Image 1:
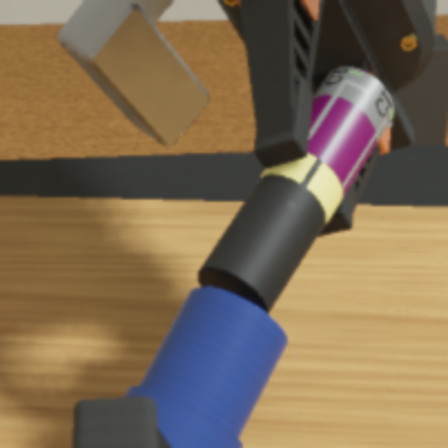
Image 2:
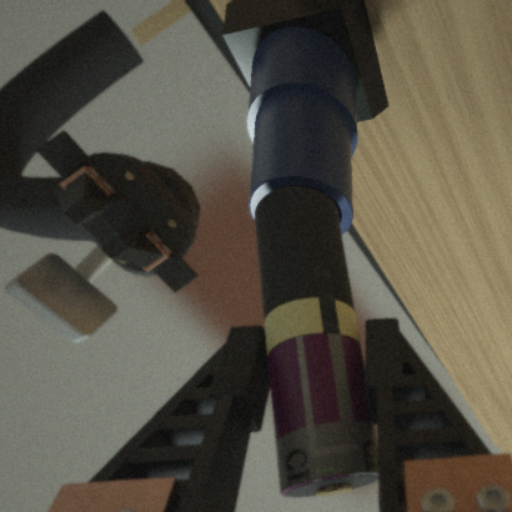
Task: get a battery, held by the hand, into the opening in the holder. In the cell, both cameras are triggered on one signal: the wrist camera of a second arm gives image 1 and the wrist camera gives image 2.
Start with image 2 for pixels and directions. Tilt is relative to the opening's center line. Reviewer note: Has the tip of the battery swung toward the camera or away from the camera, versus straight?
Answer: The tip has swung 2° away from the camera.
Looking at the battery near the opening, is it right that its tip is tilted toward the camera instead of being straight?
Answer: No
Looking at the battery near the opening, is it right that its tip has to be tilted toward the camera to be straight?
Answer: Yes
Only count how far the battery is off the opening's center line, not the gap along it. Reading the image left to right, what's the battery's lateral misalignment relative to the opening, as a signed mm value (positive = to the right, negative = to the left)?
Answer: -1.4 mm
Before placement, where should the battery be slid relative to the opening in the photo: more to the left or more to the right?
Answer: It should be slid more to the right.
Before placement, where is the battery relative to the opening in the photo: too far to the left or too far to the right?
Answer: It's too far to the left.
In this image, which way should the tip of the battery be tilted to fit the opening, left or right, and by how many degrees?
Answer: Right, 7 degrees
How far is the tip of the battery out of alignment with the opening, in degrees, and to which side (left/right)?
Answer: 7 degrees, left
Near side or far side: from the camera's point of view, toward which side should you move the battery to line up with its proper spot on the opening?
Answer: Far side
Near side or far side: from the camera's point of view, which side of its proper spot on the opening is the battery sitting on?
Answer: Near side
